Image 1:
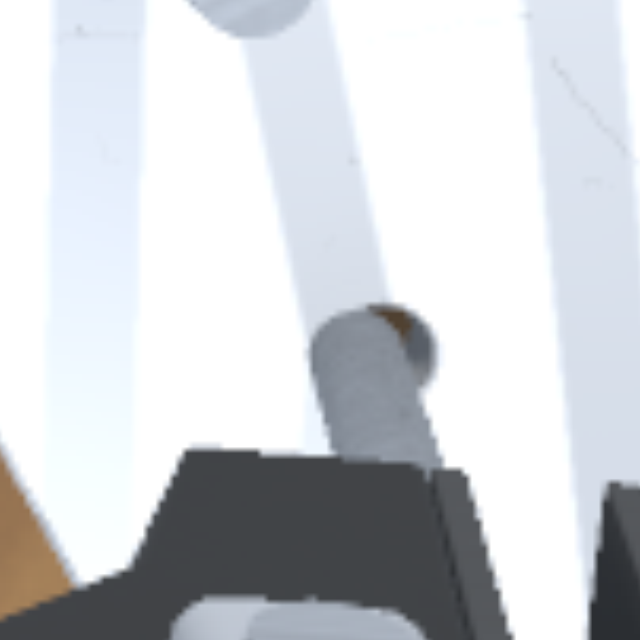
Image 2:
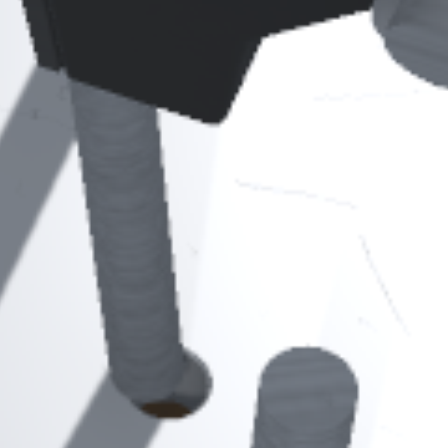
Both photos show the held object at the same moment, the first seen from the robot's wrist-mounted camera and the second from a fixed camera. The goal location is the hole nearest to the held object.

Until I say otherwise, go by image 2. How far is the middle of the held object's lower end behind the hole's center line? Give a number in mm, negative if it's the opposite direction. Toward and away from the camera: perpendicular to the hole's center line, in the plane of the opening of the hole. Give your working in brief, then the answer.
Image 2: tip at (147, 369), hole at (168, 382)
Image 1: tip at (356, 356), hole at (385, 357)
Let g be the gap along the axis, d the offset away from image 2's camera, and s the offset to the right in image 2
s ≈ -1.3 mm
In image 2 it looks 0.6 mm out along the axis: 0.52 g + 0.86 d + 0.01 s = 0.6
In image 1 it looks -0.8 mm out along the axis: 0.3 g - 0.89 d + 0.34 s = -0.8
Solving: g = 0.3 mm, d = 0.5 mm
So: +0.5

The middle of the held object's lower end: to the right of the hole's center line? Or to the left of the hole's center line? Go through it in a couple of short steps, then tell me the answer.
Tip at (147, 369), hole at (168, 382)
Gap along the axis ≈ 0.4 mm
Pushed straight in, it lands at (146, 372)
Its miss has a component of 22.2 px to the left
Scale that way ≈ 17.2 px/mm
Offset = 22.2 / 17.2 = 1.3 mm
So: left

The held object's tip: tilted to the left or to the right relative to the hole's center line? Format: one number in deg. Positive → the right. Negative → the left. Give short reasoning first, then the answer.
Tip at (147, 369)
20 mm back along its center line: (124, 186)
If it were straight, that would be at (160, 175)
The difference has a component of 35.4 px to the left
At about 18.76 px/mm, that's 35.4 / 18.76 = 1.9 mm
Its tail end leans asin(1.9 / 20) = 5° that way, so its tip points to the right
So: +5

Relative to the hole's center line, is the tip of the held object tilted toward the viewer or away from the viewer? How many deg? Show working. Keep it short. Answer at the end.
If it were straight, the held object would be seen about 31° from end-on
It's seen about 29° from end-on
Its tail end leans 31 - 29 = 2° toward the viewer, so its tip points away from the viewer
So: 2° away
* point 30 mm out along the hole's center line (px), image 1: (532, 556)
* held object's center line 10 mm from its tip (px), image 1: (378, 428)
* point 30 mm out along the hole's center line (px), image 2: (193, 80)
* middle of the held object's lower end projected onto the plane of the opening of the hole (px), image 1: (354, 354)

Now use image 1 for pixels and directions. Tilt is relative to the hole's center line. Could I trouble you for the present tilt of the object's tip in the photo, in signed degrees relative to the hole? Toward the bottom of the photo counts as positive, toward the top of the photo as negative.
-4°

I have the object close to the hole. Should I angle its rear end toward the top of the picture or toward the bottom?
Top

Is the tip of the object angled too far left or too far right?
Too far right

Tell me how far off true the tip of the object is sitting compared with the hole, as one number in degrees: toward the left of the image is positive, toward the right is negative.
-5°

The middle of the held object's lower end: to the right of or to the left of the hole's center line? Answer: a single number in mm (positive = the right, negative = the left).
-1.4

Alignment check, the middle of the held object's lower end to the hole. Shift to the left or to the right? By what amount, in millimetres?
1.4 mm right
